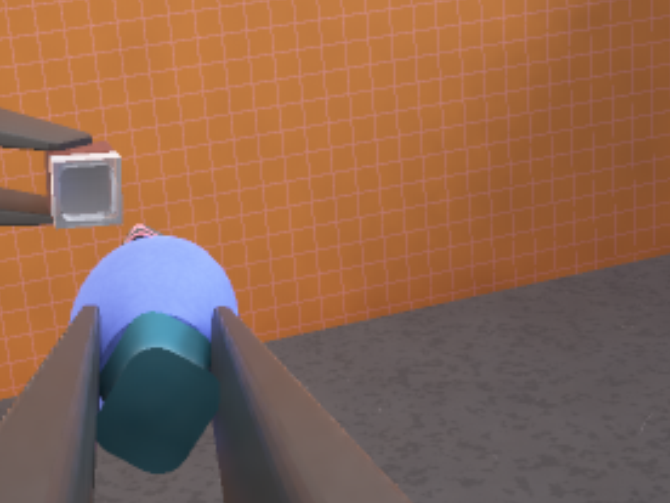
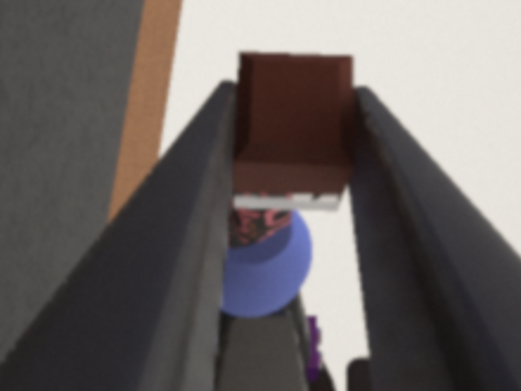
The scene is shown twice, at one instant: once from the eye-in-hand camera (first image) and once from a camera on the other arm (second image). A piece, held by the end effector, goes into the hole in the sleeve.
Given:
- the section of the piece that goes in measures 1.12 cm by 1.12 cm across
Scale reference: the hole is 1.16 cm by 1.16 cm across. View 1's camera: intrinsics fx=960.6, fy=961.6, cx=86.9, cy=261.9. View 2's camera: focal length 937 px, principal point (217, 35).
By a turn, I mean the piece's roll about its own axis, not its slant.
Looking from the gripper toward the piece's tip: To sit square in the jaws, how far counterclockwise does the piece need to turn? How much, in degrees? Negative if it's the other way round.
+29
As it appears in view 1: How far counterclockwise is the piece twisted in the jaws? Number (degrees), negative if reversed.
-29
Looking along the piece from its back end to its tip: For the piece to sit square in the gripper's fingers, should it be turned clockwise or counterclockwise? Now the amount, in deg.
Counterclockwise, 29°
